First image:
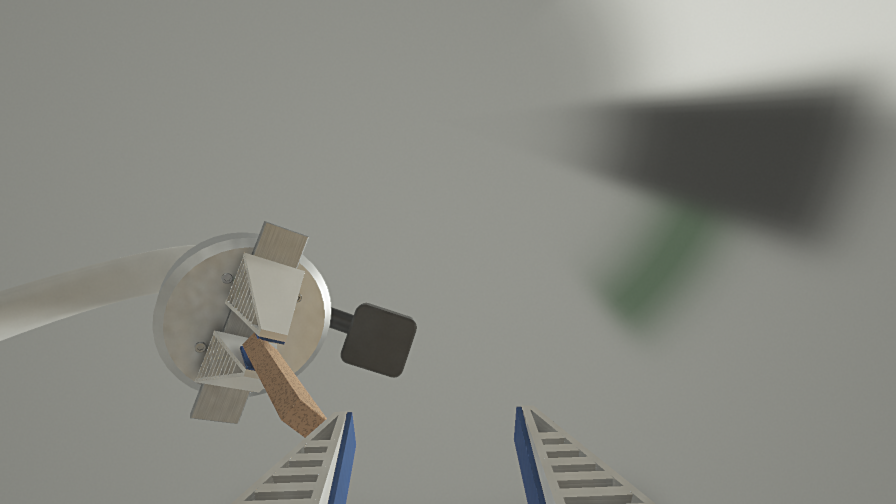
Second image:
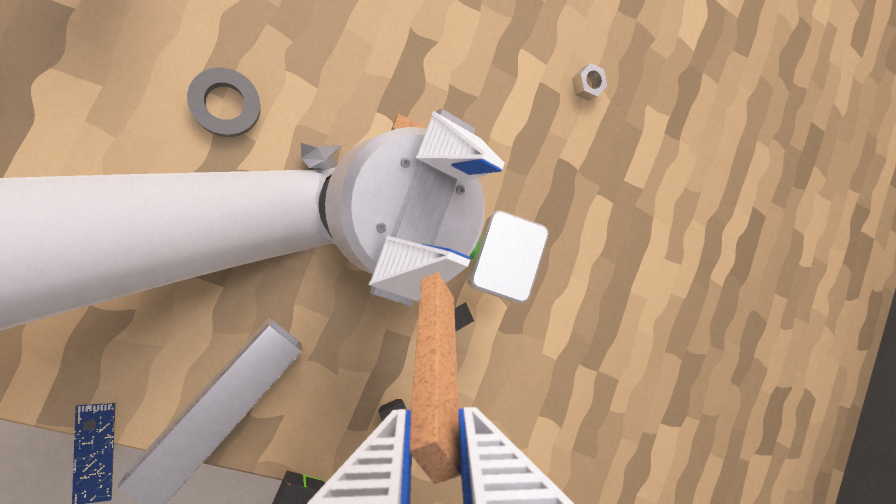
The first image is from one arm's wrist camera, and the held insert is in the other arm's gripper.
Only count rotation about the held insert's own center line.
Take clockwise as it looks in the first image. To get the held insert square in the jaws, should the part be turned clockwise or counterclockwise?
Counterclockwise
